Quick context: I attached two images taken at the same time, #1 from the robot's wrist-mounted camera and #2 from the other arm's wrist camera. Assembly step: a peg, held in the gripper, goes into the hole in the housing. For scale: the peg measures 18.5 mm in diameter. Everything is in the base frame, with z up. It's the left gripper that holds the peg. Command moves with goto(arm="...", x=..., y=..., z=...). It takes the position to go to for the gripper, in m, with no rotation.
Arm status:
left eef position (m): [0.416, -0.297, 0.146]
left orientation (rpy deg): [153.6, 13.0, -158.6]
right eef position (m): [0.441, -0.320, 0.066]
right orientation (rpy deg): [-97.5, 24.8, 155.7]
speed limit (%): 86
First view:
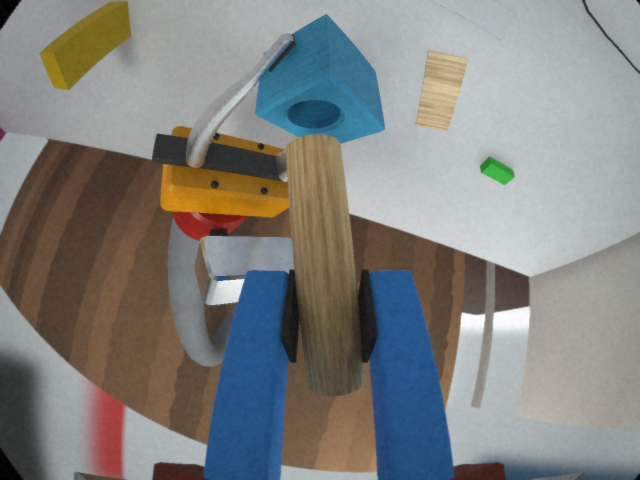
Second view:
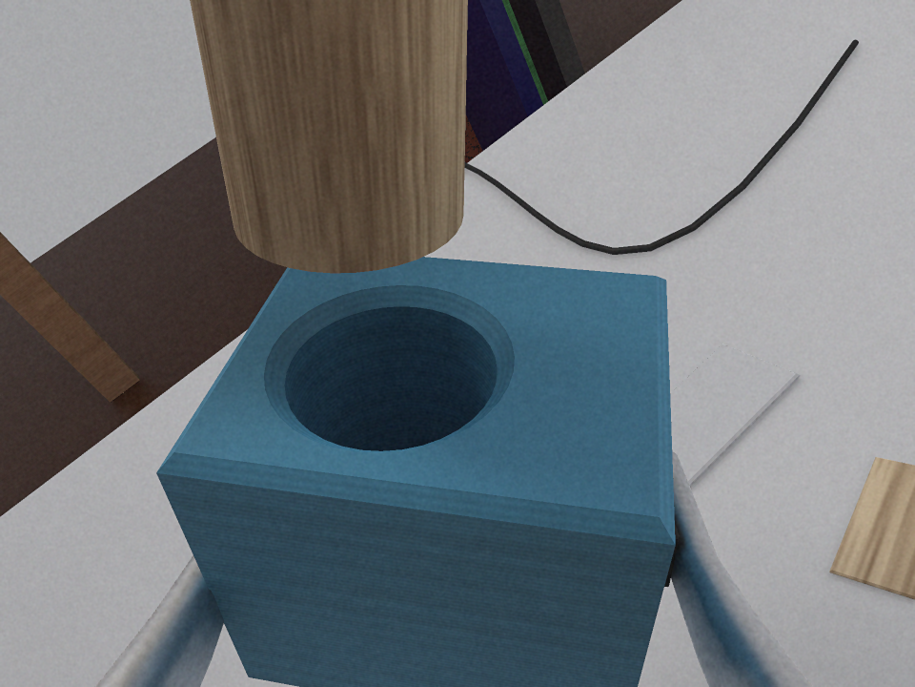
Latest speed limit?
86%
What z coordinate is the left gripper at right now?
0.146 m
